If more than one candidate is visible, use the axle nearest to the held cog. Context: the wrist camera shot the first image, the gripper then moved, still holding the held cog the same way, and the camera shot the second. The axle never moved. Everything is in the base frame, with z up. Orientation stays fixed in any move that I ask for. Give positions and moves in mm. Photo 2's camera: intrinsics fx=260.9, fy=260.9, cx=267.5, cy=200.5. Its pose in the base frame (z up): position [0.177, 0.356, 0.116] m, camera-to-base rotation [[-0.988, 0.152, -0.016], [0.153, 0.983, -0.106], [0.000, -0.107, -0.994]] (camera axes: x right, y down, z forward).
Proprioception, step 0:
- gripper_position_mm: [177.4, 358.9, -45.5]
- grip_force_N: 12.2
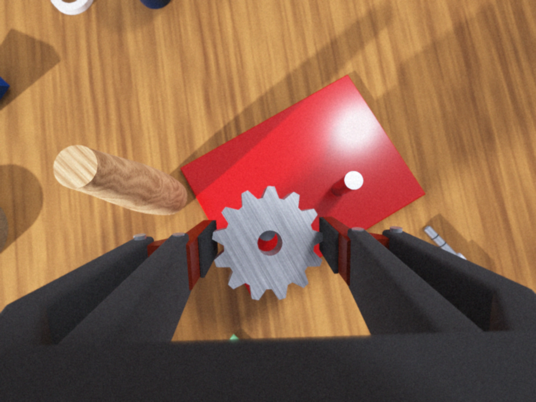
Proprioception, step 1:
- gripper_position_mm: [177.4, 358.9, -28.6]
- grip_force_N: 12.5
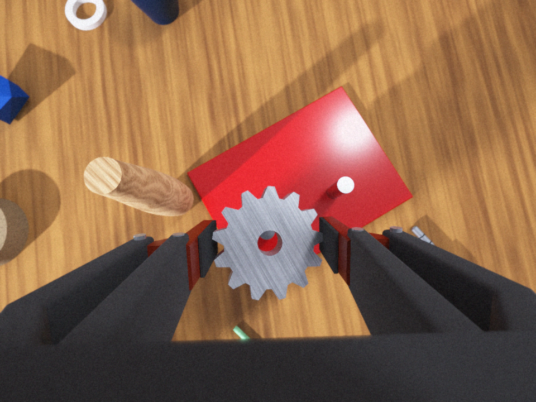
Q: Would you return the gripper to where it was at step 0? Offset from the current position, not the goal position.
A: [0.0, 0.0, -16.9]

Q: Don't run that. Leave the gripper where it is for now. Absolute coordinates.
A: [177.4, 358.9, -28.6]

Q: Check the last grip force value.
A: 12.5 N
